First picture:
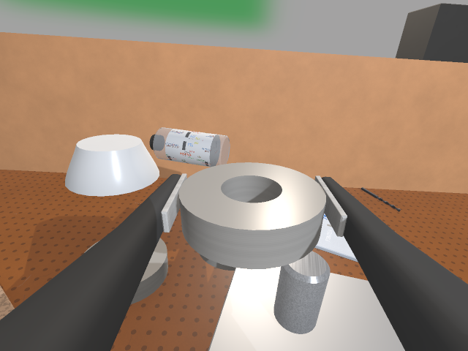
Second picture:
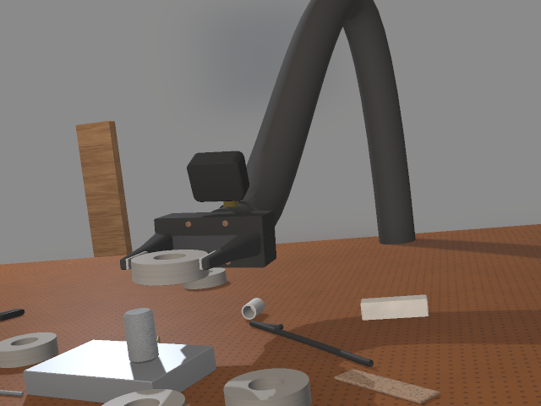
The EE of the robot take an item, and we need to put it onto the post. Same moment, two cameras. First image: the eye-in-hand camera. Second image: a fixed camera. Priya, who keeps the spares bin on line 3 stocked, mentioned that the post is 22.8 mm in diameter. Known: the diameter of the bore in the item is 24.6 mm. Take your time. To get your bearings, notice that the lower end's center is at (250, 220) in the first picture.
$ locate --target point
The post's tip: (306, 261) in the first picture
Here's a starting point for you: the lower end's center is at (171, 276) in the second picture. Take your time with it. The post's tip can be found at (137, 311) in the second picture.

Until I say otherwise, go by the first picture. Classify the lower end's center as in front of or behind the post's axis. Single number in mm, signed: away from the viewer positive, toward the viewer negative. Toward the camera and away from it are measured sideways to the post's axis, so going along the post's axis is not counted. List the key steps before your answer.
The first picture: lower end at (250, 220), post at (306, 261)
The second picture: lower end at (171, 276), post at (137, 311)
Let g be the gap along the axis, d the offset away from the first picture's camera, and s the offset to the right in the first picture
s ≈ -27.6 mm
In the first picture it looks 9.4 mm out along the axis: 0.77 g + 0.63 d + 0.08 s = 9.4
In the second picture it looks 21.4 mm out along the axis: 0.98 g - 0.16 d + 0.15 s = 21.4
Solving: g = 24.2 mm, d = -11.2 mm
Answer: -11.2
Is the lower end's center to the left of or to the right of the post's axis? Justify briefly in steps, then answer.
Lower end at (250, 220), post at (306, 261)
Gap along the axis ≈ 24.3 mm
Pushed straight on, it lands at (245, 264)
Its miss has a component of 59.6 px to the left
Scale that way ≈ 2.16 px/mm
Offset = 59.6 / 2.16 = 27.6 mm
Answer: Left
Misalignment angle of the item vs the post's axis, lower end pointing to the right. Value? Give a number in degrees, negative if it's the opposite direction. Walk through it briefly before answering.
Lower end at (250, 220)
10 mm back along its center line: (250, 199)
If it were straight, that would be at (252, 199)
The difference has a component of 1.3 px to the left
At about 2.41 px/mm, that's 1.3 / 2.41 = 0.5 mm
Its back end leans asin(0.5 / 10) = 3° that way, so its lower end points to the right
Answer: 3
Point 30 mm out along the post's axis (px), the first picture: (318, 207)
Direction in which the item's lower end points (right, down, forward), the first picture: [-0.01, 0.92, 0.40]
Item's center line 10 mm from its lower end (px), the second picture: (170, 263)
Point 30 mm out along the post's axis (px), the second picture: (132, 272)
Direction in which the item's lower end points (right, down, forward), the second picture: [0.06, 0.99, 0.11]
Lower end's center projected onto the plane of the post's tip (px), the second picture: (175, 308)
